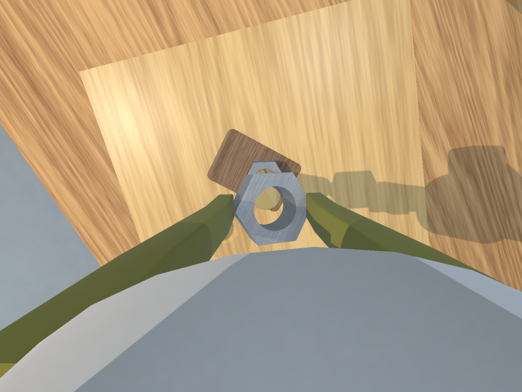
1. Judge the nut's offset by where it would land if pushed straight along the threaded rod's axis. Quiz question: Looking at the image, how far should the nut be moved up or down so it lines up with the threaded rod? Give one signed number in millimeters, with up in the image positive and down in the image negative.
-2.4 mm

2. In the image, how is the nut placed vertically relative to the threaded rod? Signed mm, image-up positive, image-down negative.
+2.4 mm

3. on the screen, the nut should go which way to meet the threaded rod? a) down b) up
a

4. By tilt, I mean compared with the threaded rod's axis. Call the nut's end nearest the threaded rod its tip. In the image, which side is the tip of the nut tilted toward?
Left

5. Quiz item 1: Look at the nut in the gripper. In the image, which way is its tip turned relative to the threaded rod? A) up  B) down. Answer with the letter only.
B

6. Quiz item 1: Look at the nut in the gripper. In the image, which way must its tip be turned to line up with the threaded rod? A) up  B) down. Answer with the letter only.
A
